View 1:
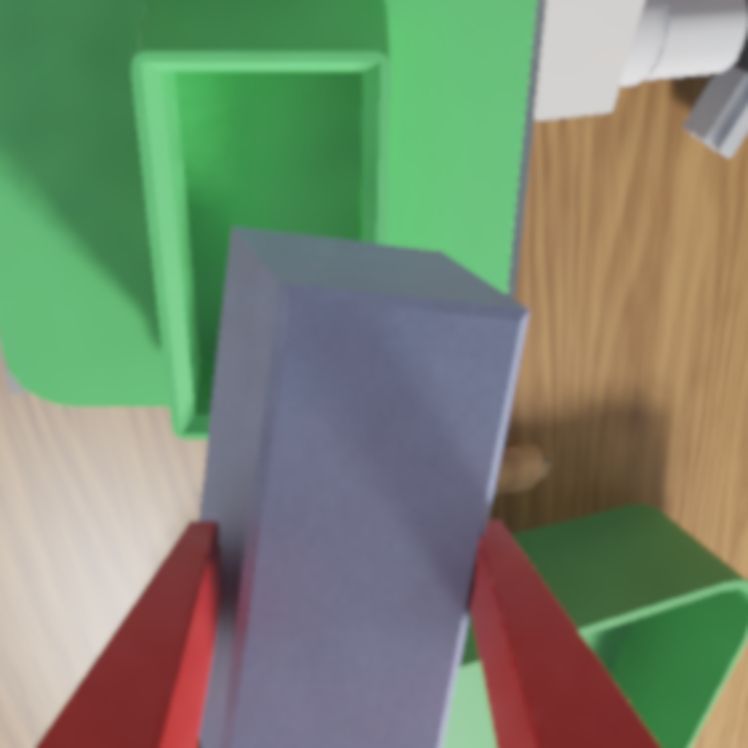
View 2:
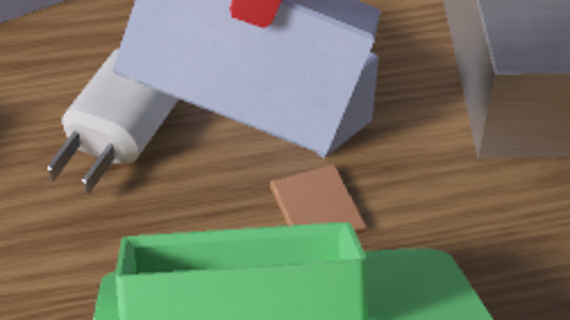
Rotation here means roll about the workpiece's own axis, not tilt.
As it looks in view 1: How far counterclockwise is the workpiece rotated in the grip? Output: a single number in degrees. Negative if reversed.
-9
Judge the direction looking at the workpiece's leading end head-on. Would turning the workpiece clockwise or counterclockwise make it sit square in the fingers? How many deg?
9° clockwise
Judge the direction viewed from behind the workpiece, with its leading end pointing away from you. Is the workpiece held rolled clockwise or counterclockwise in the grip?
clockwise
